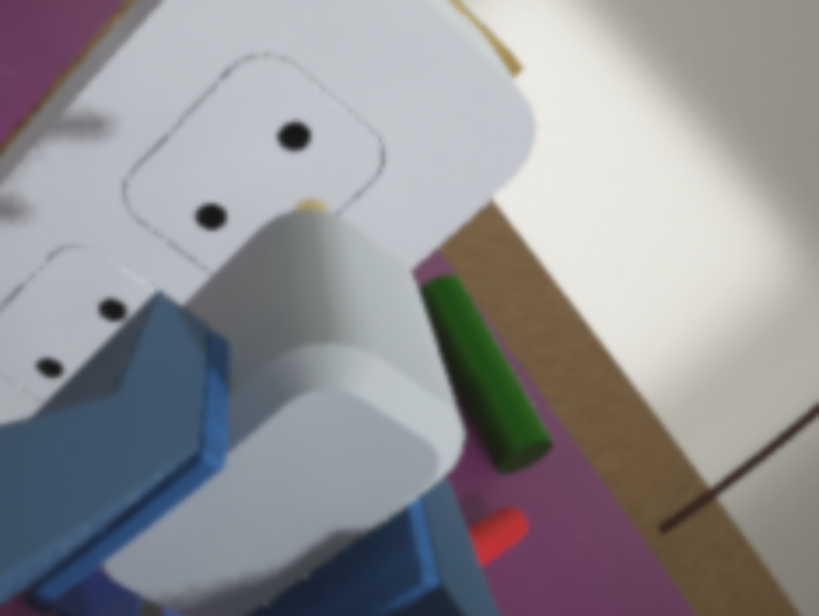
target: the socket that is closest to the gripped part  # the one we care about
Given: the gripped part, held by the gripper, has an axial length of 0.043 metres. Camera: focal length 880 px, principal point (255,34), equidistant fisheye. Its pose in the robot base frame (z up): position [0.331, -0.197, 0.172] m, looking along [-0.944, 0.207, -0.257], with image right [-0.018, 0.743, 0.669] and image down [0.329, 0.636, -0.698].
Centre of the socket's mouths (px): (251,177)
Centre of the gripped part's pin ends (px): (258,265)
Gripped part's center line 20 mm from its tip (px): (260,361)
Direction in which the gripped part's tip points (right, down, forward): [-0.01, -0.26, 0.96]
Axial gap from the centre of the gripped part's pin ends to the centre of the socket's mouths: 28.3 mm
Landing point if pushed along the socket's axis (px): (257,156)
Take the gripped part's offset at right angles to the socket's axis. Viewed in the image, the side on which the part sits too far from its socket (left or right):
Right
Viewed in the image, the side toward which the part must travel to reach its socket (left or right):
Left
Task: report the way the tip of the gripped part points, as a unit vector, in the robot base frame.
[-1.00, 0.03, -0.07]
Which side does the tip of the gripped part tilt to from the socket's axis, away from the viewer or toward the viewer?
Away
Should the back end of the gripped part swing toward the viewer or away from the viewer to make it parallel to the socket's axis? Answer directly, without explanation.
Away
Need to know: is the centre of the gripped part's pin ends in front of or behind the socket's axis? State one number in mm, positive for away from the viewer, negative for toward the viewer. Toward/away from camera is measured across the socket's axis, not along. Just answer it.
-3.7
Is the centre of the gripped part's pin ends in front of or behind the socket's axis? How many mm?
3.7 mm in front
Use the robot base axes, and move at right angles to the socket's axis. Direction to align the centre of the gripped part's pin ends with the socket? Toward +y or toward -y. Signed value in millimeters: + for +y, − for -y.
+1.9
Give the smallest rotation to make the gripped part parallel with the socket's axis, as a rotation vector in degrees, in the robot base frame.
[0, 4, 3]
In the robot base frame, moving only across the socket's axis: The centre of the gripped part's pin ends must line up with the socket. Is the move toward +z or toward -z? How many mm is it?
3.3 mm -z
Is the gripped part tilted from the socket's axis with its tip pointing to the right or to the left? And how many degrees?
0.4 degrees left
